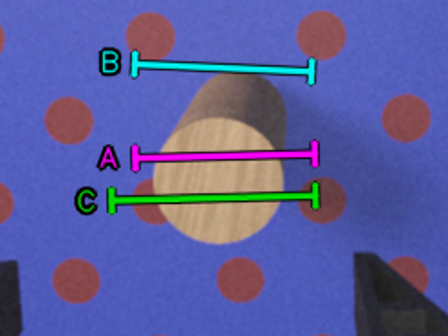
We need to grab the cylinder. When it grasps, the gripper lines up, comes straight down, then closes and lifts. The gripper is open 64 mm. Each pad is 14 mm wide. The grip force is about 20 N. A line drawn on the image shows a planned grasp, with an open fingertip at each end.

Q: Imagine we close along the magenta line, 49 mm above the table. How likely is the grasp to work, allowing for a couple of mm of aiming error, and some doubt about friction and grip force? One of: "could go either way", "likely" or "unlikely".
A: likely
